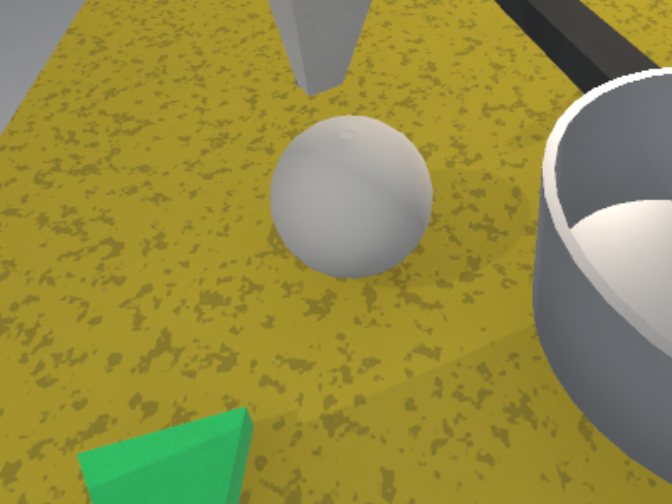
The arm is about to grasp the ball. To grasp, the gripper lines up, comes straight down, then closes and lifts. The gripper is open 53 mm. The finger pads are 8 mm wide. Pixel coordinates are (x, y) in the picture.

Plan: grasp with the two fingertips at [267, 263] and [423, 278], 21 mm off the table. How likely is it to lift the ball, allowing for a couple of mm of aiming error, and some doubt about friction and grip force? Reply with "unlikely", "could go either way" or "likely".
unlikely
